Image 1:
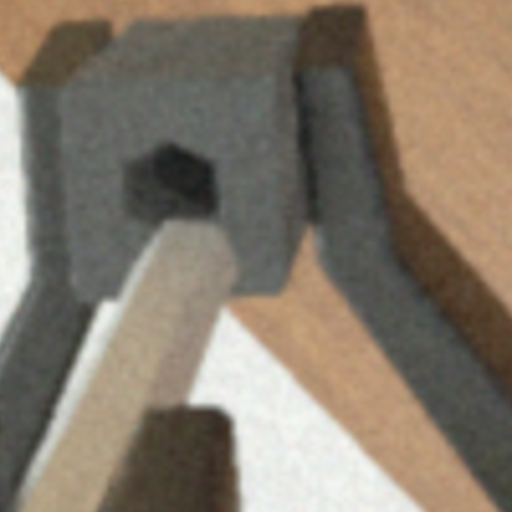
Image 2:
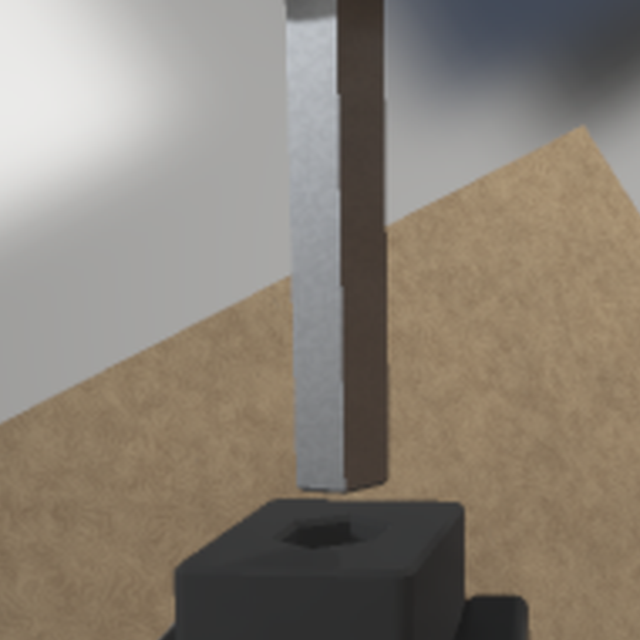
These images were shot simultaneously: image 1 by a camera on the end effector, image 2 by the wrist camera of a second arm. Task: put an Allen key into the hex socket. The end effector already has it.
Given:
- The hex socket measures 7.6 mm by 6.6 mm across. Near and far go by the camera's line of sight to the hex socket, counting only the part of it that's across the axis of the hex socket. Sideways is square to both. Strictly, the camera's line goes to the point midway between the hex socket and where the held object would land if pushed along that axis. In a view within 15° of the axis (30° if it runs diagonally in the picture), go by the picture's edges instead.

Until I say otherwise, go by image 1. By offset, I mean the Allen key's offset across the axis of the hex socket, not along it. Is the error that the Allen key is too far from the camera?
Yes
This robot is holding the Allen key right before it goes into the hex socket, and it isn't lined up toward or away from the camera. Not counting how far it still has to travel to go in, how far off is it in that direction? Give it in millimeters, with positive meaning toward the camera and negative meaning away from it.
-2.0 mm
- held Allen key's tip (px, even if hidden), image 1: [191, 259]
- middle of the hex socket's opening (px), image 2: [332, 530]
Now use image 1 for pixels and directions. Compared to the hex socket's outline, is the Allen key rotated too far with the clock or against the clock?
against
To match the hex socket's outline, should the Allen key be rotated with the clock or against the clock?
with
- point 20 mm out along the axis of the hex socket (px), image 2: [328, 257]
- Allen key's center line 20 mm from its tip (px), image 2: [337, 192]
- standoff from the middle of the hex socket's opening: 0.0046 m
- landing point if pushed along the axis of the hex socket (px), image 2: [343, 546]
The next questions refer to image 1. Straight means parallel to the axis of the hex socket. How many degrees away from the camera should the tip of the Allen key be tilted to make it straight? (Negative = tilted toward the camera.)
2.0°
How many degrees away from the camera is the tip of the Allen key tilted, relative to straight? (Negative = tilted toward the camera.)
-2.0°
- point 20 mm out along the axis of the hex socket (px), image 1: [108, 291]
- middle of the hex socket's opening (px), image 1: [173, 191]
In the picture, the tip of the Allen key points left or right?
left
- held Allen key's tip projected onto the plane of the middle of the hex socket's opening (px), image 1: [203, 238]
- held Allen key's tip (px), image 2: [342, 481]
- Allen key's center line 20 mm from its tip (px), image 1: [132, 390]
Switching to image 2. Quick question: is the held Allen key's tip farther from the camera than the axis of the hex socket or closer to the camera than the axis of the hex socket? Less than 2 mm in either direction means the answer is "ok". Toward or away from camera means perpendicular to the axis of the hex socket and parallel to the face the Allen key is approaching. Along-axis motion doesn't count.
closer
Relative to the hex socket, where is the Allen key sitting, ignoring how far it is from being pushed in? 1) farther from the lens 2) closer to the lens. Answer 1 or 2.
2
